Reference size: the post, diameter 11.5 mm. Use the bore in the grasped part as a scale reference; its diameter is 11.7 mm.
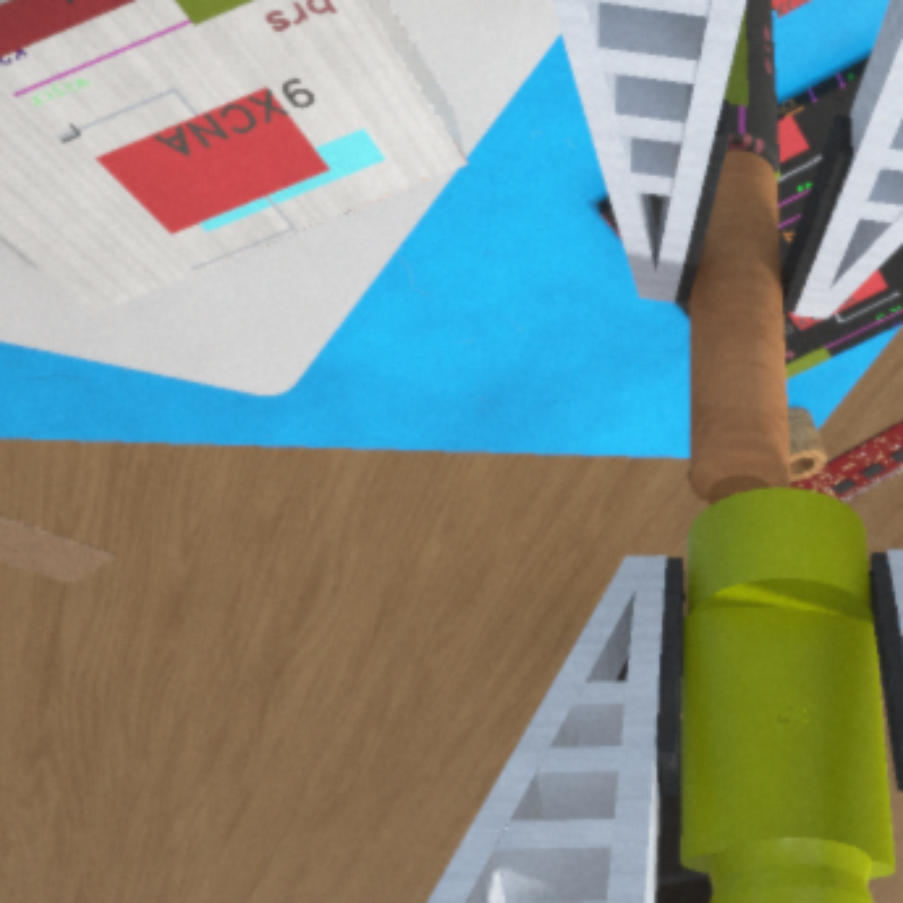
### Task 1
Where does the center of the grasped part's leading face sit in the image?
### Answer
(776, 537)

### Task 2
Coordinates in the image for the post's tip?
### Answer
(740, 495)

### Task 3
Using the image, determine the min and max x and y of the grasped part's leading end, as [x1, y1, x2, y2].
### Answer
[687, 485, 865, 583]

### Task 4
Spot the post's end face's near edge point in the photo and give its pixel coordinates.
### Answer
(739, 475)

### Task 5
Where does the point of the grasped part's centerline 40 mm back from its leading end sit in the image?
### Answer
(790, 889)

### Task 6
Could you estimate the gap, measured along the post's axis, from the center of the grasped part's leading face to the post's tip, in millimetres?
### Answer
4.2 mm

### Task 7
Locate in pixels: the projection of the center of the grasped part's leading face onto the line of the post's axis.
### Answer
(741, 526)

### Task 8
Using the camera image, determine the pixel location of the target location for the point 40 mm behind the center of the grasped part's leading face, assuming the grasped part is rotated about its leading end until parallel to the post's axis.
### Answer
(790, 889)

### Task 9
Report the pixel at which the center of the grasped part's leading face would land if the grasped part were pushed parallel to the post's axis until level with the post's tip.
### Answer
(775, 506)

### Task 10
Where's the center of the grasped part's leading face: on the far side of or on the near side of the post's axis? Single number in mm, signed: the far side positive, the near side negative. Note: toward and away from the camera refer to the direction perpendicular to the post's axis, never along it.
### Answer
+2.4

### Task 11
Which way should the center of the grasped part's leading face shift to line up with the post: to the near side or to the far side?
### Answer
Near side

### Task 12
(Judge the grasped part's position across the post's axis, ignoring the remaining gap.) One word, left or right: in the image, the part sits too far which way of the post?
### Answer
right
